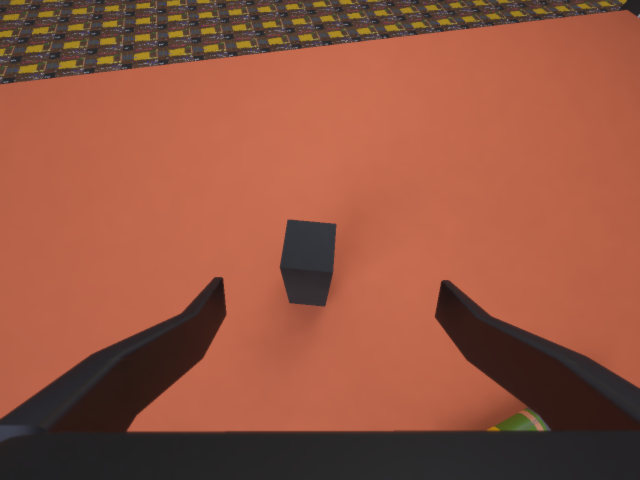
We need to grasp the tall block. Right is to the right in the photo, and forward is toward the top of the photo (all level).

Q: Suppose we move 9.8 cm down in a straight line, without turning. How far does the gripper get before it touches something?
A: About 8.6 cm
